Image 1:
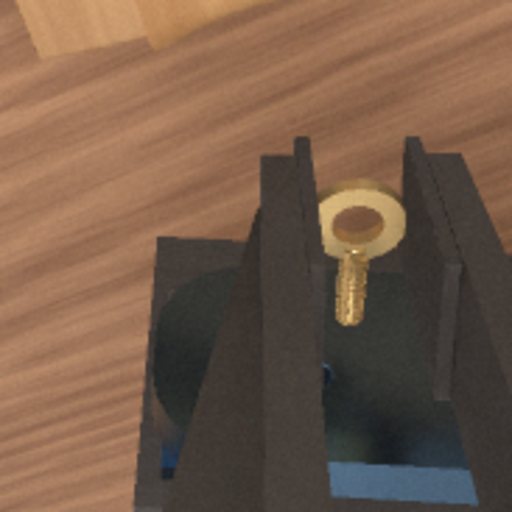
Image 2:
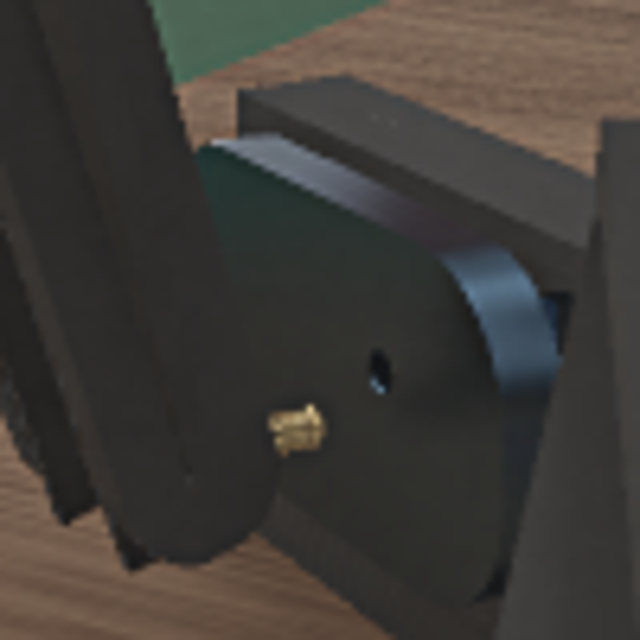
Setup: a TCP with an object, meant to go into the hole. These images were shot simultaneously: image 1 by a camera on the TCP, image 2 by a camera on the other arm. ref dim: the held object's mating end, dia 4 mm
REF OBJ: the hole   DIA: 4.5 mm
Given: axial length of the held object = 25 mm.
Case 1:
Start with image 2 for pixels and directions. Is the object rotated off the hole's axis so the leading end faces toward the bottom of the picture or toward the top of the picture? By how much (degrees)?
Can't tell exactly from this view: probably between 19° up and 9° down. A closer look or another angle would help.

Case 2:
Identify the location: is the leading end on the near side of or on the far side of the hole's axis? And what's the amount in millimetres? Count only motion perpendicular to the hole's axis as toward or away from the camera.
far side, 6.6 mm

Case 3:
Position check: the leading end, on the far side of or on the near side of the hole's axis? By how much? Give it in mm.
far side, 6.6 mm
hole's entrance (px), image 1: (316, 374)
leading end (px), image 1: (348, 315)
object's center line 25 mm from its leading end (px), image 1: (360, 183)
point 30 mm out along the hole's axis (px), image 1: (340, 212)
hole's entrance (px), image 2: (380, 371)
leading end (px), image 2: (314, 427)
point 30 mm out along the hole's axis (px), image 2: (117, 427)
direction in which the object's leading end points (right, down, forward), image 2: [0.85, -0.16, 0.51]
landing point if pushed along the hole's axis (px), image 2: (360, 416)
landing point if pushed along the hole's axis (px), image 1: (344, 343)
